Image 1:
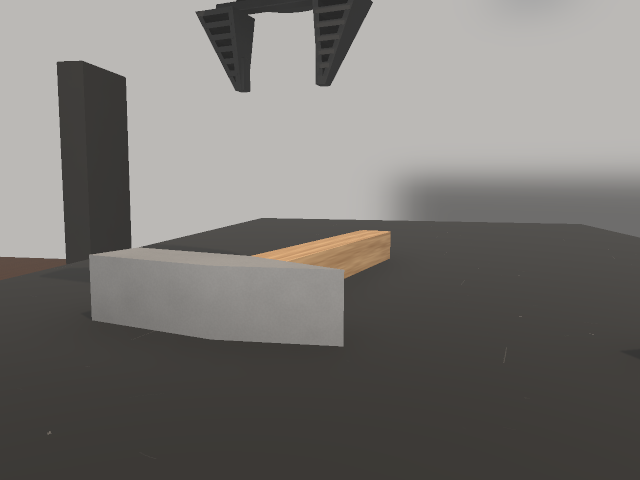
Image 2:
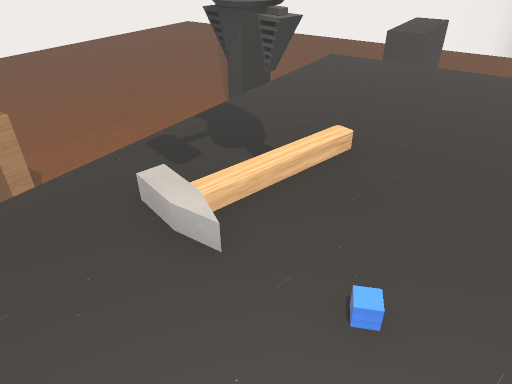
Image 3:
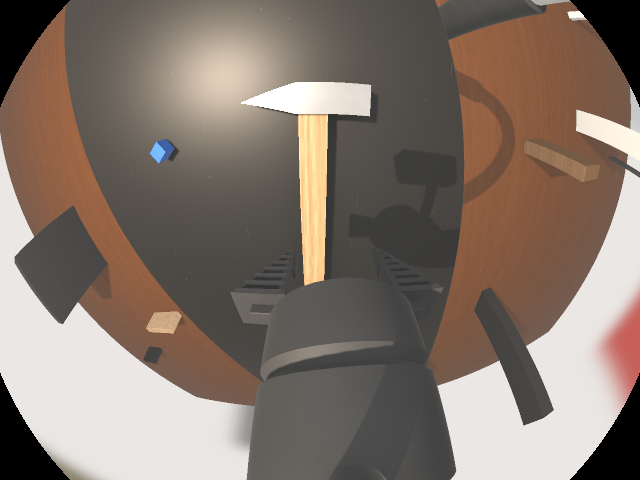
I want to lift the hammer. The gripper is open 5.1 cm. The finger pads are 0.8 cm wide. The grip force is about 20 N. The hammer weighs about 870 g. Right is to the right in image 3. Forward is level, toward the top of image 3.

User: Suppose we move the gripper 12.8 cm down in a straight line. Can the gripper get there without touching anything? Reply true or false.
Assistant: false
